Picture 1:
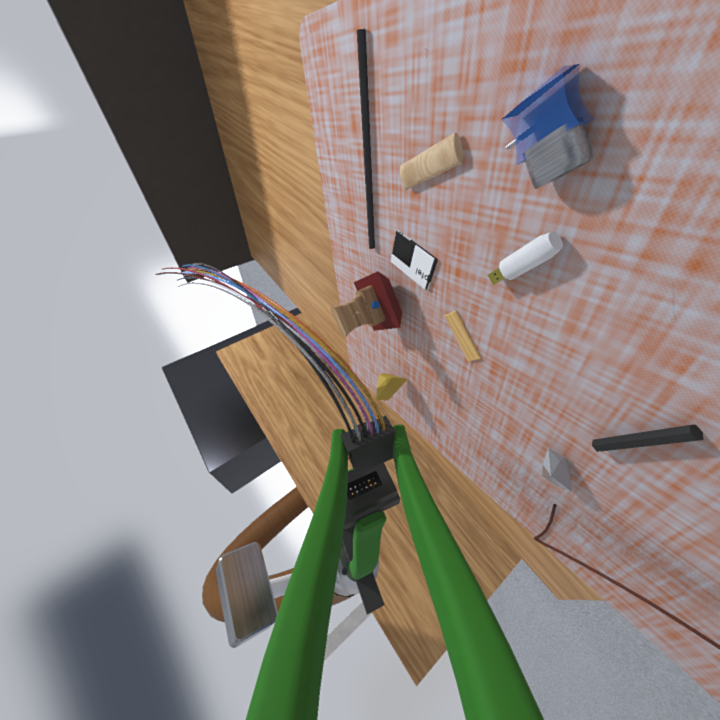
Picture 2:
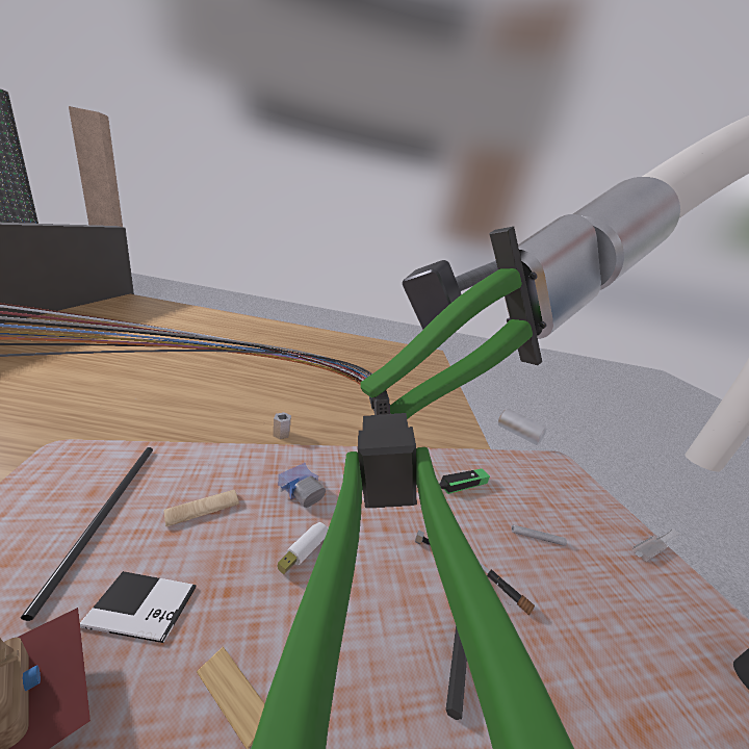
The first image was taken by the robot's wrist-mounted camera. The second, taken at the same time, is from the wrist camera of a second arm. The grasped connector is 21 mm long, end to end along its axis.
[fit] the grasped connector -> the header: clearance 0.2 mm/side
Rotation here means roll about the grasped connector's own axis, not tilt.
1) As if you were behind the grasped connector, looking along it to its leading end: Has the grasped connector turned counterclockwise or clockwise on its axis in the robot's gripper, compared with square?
counterclockwise
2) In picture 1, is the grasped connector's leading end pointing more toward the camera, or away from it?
away
